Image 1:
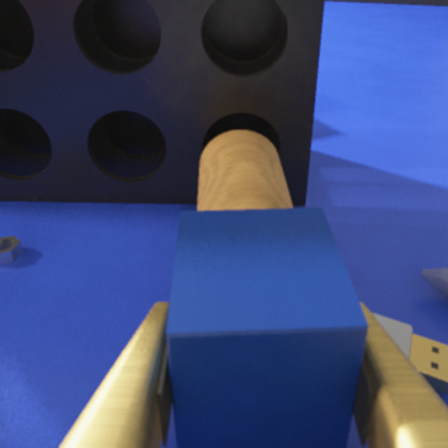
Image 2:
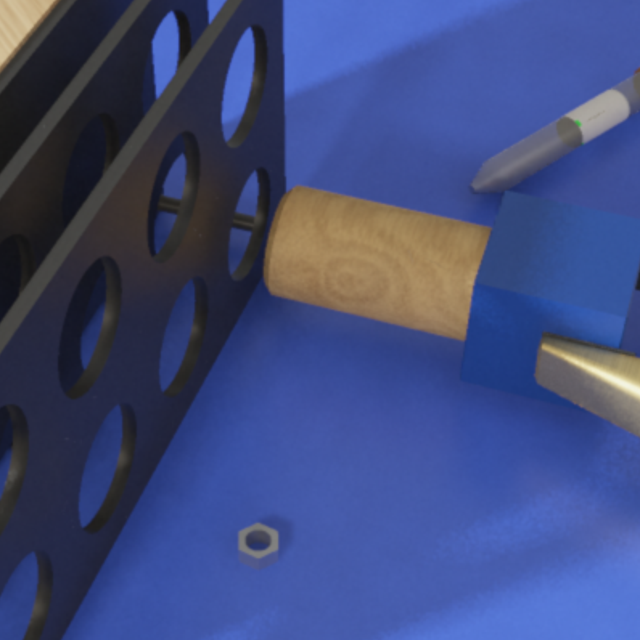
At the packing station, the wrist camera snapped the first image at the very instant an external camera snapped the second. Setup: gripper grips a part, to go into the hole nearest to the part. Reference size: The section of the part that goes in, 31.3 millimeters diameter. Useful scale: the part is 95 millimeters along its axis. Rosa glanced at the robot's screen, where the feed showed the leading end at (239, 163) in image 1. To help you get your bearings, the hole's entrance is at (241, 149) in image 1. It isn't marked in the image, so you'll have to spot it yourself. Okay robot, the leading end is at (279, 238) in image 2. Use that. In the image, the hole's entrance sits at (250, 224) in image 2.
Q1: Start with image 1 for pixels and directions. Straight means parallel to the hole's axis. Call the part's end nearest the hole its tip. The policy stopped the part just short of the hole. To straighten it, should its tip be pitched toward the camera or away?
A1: Its tip should be pitched away from the camera.

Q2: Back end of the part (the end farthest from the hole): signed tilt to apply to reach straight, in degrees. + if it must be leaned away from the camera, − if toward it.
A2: -3°

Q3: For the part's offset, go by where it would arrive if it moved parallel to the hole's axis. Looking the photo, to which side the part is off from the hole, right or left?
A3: Left

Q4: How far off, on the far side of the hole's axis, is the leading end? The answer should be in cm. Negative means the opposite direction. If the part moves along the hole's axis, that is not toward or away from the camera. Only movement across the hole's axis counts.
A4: +0.20

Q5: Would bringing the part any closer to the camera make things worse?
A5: No

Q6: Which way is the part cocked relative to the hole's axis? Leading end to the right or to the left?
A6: left

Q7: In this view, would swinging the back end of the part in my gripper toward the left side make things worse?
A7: No

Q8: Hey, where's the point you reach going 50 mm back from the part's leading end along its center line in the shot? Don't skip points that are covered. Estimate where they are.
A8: (248, 247)

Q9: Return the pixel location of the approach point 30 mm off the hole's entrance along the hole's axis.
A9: (242, 185)

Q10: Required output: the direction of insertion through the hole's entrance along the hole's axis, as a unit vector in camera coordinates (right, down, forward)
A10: [0.00, -0.38, 0.93]

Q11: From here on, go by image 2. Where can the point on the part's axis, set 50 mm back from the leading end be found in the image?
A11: (457, 279)

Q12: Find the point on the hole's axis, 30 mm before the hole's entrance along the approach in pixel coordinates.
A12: (353, 248)

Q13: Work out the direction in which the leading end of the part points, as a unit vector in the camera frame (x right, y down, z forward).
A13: [-0.93, -0.22, 0.28]

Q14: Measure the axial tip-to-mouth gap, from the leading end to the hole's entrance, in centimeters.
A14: 0.89 cm

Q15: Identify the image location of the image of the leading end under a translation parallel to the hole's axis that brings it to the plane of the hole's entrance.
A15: (249, 231)

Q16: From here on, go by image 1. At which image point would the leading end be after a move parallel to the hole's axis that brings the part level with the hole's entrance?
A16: (239, 153)
